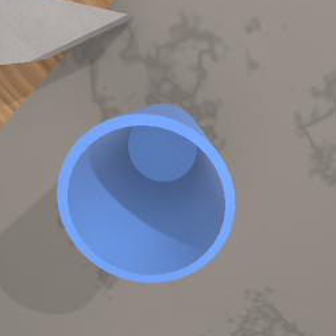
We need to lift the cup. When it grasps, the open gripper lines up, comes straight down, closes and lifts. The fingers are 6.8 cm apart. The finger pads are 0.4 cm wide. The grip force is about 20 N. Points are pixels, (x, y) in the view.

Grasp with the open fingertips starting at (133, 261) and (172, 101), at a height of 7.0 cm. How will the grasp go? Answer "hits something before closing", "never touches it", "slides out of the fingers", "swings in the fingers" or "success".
success
